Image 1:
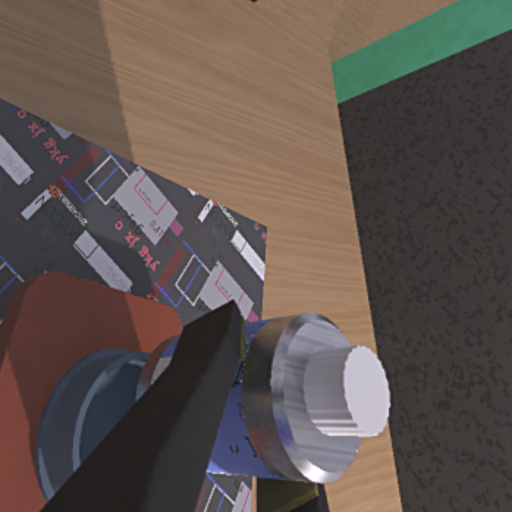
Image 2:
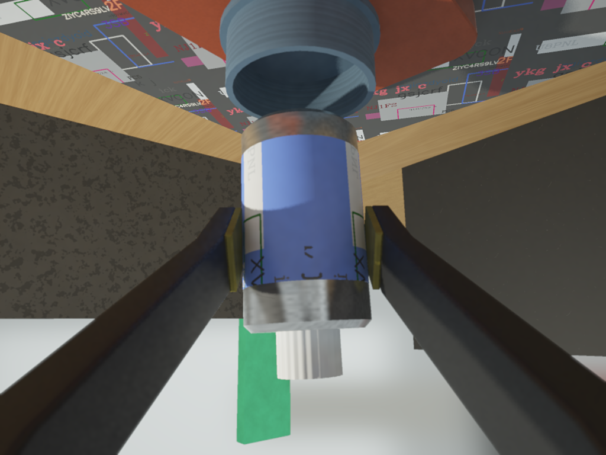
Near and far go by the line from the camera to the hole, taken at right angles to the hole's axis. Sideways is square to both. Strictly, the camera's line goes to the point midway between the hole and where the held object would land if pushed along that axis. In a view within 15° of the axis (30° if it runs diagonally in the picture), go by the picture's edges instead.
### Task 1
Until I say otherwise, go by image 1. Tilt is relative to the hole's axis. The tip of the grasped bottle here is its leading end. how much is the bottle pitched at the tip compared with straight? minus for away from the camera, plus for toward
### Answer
-1.9°

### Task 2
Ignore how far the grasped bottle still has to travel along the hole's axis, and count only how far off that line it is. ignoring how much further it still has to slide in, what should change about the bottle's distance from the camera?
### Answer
make it closer

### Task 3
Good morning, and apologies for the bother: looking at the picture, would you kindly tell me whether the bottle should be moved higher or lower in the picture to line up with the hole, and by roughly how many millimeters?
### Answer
Lower, by 9.0 mm
